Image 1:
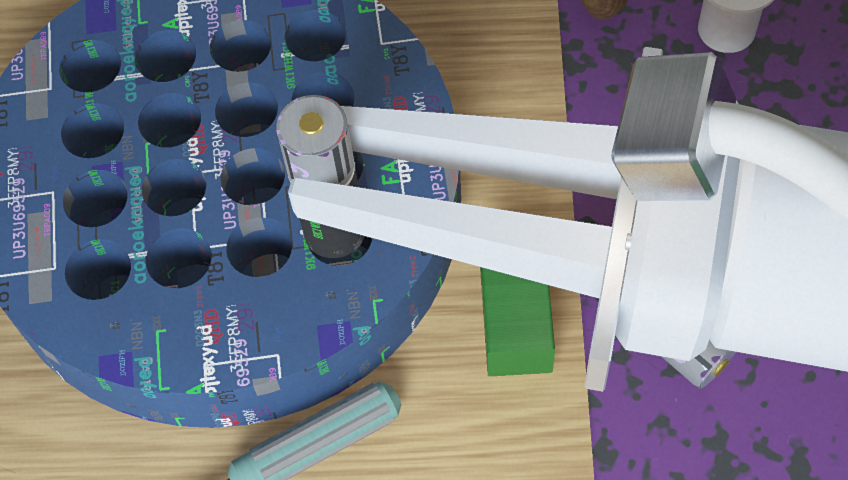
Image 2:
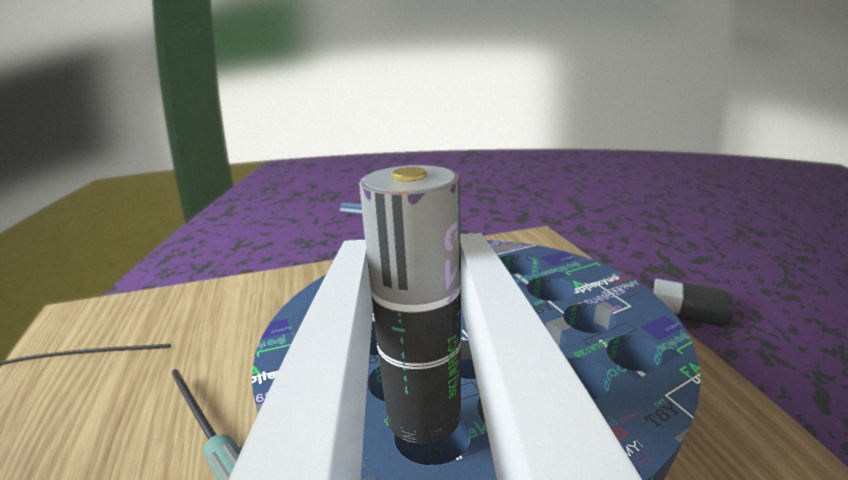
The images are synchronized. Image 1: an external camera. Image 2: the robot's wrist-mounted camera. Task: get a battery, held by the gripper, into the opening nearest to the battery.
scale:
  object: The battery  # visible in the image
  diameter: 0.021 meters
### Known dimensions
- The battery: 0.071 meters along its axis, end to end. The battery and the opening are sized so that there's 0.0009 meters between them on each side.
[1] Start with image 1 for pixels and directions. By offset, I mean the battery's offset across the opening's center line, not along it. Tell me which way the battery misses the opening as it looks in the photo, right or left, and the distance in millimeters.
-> Left, 1 millimeter
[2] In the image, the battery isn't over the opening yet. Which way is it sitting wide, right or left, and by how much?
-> Left, 1 mm
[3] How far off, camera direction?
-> 2 mm too close to the camera.
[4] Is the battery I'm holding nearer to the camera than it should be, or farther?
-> It's nearer than it should be.
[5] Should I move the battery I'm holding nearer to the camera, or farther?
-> I should move it farther.
